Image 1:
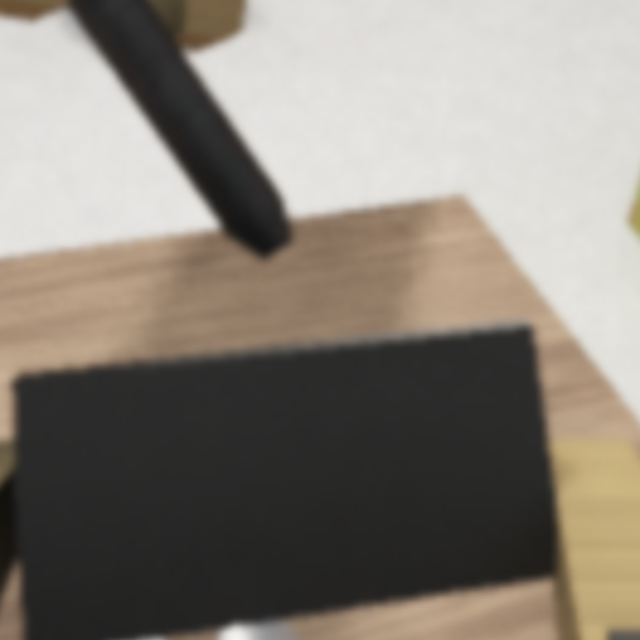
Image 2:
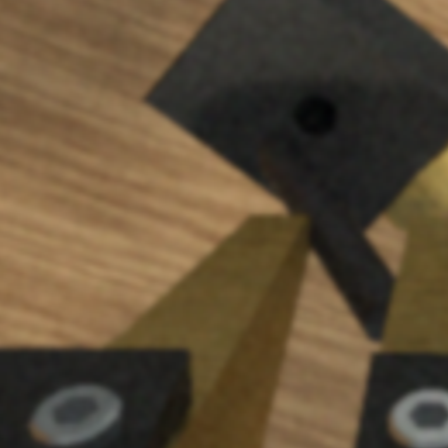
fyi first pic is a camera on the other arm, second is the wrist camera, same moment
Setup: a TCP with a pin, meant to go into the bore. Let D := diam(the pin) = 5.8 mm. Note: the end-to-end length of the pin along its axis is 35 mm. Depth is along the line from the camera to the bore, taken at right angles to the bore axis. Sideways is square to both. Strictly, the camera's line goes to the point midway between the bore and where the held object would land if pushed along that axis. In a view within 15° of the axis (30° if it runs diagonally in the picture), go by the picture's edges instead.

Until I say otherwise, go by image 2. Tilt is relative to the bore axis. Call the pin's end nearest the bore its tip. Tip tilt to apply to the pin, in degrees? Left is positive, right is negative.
-33°
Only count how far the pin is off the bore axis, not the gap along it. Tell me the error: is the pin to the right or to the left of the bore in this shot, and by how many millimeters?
To the left, 4.0 millimeters
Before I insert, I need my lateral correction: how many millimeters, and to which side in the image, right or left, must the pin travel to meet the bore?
4.0 mm, right
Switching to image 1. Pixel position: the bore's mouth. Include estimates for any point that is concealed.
(247, 362)
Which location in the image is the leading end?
(278, 249)
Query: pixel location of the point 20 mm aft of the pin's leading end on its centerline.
(137, 47)
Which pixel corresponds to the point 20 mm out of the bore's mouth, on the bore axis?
(226, 116)
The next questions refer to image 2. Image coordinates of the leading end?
(270, 142)
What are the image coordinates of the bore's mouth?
(315, 115)
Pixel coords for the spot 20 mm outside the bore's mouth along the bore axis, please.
(286, 185)
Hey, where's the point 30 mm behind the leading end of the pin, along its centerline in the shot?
(370, 289)
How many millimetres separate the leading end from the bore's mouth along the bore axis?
9.0 mm
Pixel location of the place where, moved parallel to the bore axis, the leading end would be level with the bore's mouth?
(284, 113)
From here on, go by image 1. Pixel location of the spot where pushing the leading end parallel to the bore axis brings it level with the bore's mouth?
(288, 360)
